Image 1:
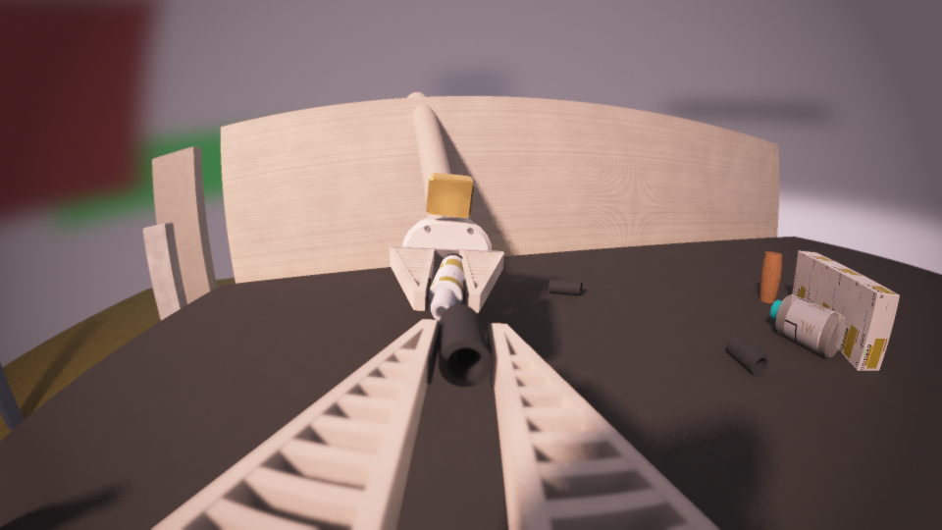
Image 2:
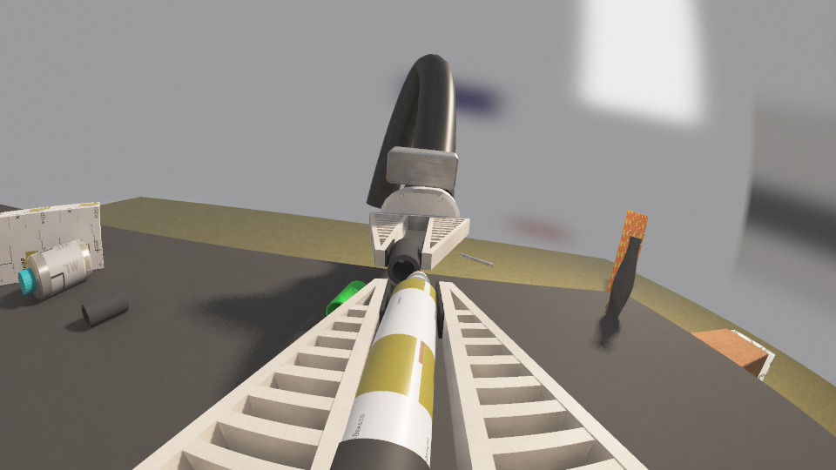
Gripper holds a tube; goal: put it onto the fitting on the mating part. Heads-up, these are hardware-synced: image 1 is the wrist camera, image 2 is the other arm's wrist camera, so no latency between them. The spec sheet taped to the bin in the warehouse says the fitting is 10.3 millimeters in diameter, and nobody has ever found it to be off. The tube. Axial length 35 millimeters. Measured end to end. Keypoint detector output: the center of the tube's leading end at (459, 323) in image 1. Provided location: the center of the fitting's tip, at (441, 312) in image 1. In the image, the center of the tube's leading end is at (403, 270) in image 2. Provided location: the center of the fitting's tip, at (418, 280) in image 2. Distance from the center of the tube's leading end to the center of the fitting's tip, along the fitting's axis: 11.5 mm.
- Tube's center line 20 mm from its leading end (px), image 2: (404, 258)
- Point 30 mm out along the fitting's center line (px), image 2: (422, 260)
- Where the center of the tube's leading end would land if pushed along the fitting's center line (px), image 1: (460, 313)
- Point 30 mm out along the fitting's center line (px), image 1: (434, 340)
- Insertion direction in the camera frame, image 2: [-0.07, 0.24, -0.97]
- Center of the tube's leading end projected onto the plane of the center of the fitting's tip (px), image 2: (400, 279)
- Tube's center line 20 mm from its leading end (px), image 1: (462, 343)
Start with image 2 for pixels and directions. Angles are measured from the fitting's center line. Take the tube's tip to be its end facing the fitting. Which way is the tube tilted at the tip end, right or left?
Right
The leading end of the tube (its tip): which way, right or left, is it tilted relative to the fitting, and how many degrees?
Right, 5°
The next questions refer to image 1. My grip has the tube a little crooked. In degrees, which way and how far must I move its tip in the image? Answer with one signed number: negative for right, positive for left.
-5°
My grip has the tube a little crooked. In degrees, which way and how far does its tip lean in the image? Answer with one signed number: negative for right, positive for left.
5°
